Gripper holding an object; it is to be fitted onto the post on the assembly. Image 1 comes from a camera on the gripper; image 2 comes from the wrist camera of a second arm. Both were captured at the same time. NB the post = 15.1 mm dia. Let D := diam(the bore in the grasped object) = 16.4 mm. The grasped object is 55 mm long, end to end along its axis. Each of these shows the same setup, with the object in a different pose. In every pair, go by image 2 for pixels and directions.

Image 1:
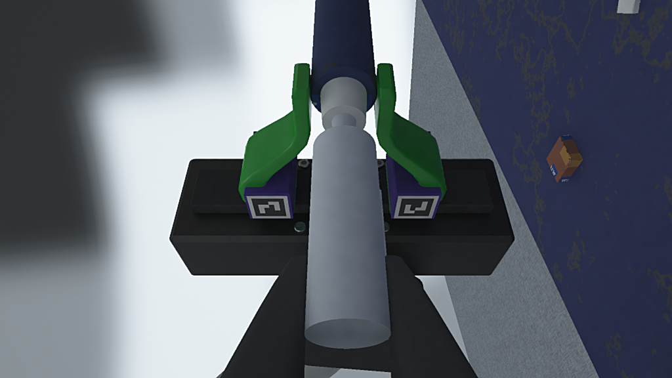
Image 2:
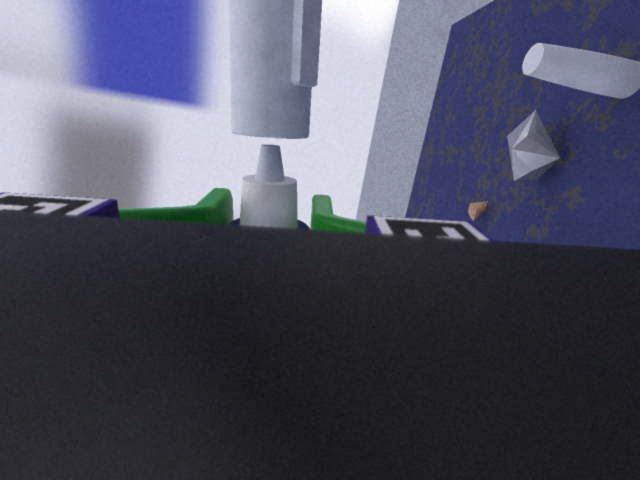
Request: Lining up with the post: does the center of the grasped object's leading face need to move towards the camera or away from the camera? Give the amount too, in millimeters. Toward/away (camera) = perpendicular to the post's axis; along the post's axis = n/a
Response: 0.0 mm
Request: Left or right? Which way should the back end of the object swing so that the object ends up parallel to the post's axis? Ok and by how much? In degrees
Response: 0.0 degrees
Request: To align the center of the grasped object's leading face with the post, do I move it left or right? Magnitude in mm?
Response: 0.0 mm

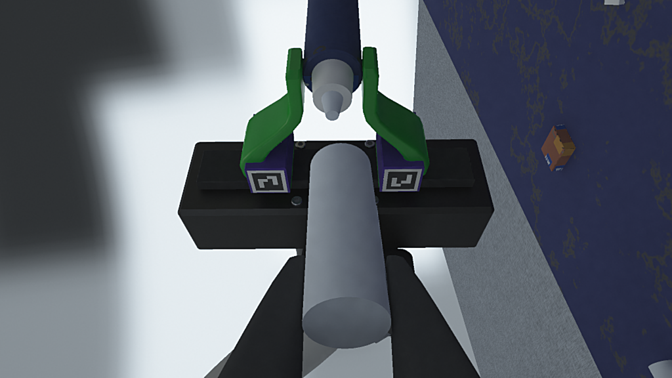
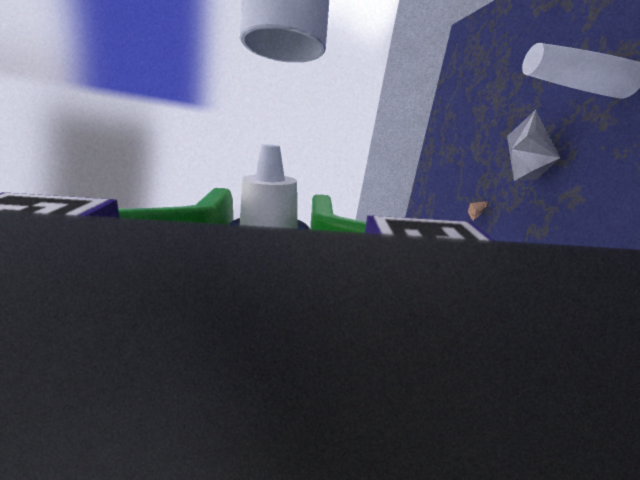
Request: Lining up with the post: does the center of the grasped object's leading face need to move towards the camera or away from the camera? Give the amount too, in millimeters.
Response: 2.4 mm away
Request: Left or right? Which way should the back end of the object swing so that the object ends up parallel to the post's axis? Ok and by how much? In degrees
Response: 2.4 degrees left
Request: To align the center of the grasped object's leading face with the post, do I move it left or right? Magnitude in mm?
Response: 2.3 mm left

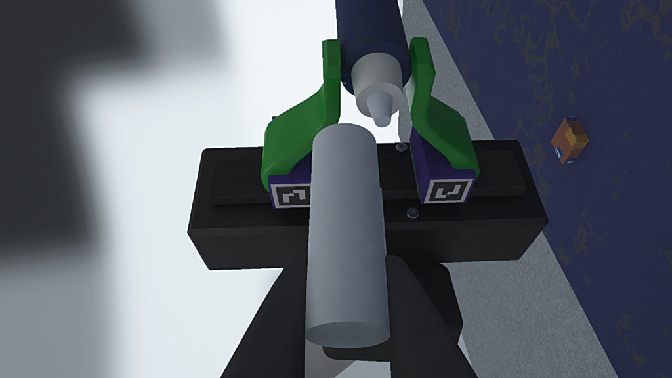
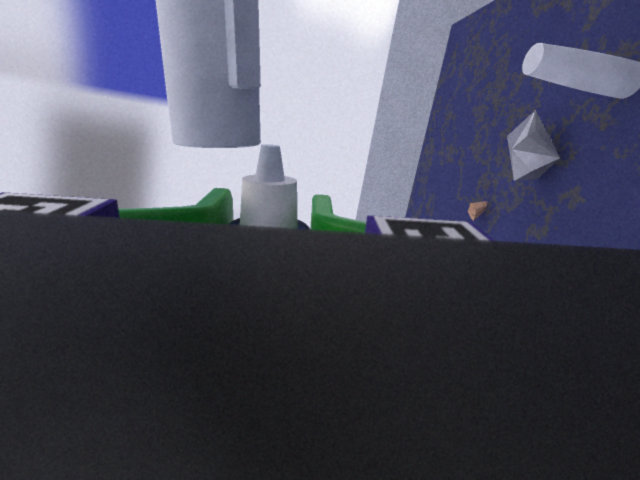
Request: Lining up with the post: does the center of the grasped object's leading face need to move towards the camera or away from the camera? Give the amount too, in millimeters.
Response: 6.4 mm away
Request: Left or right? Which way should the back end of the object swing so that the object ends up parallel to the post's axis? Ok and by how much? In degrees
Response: 2.2 degrees right
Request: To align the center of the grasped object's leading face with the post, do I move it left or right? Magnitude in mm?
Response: 11.8 mm right

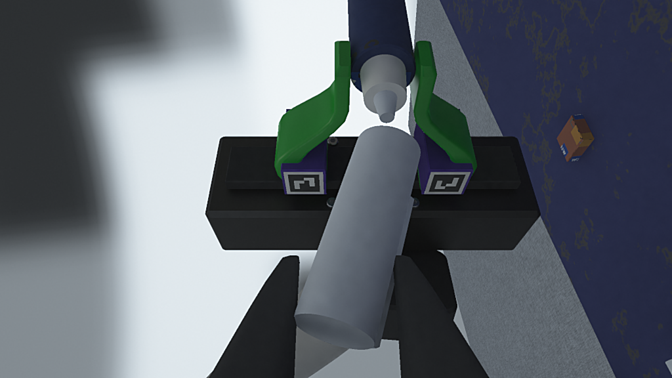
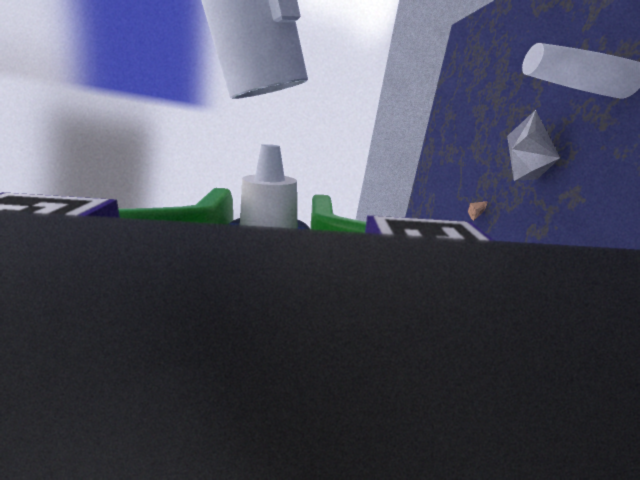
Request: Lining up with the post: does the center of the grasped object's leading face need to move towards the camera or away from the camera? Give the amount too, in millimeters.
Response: 0.4 mm towards
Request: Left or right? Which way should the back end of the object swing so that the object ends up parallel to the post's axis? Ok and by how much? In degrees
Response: 16.6 degrees right
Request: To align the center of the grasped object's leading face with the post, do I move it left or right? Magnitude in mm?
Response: 0.4 mm right
